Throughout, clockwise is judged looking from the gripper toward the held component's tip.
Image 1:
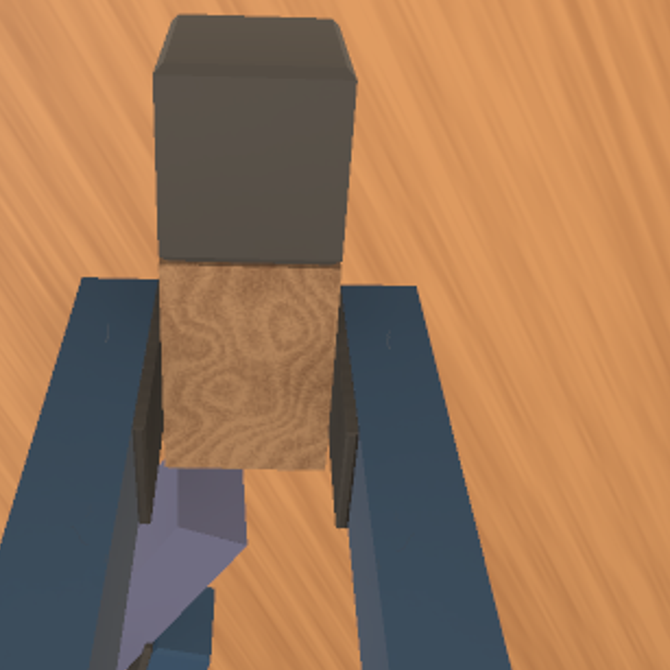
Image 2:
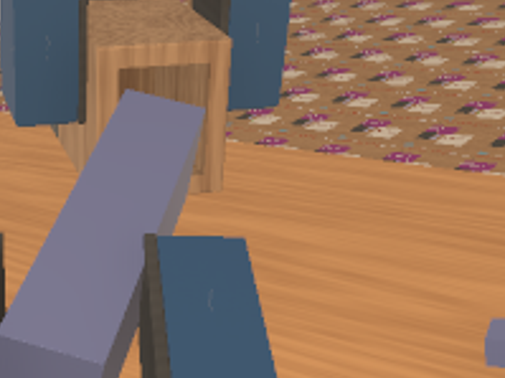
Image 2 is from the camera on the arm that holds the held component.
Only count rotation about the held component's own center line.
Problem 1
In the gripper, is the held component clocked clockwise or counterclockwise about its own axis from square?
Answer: clockwise
